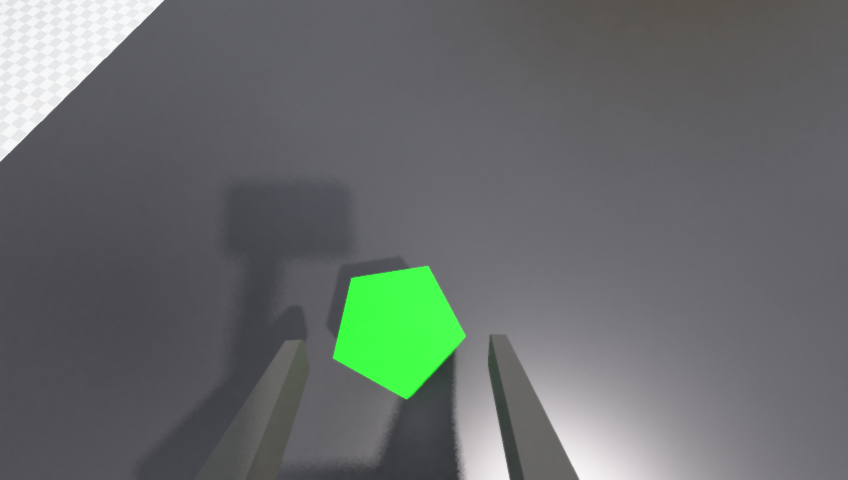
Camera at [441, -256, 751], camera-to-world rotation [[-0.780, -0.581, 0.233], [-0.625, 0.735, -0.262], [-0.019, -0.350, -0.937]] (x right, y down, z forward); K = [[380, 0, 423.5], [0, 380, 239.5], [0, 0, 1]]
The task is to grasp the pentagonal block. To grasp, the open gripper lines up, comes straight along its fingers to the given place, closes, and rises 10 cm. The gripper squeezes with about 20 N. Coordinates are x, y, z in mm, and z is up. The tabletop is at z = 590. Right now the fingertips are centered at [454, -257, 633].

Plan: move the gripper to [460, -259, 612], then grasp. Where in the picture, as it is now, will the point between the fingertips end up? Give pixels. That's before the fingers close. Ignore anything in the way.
[394, 338]

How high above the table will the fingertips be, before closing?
22 mm

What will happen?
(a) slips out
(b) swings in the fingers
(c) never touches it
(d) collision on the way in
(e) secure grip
e

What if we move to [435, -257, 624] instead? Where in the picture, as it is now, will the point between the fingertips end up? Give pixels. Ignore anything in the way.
[447, 392]

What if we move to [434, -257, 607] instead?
[446, 392]

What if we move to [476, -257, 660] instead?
[320, 284]

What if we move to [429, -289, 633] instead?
[527, 318]

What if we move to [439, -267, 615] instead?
[453, 359]

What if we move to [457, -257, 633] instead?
[389, 343]
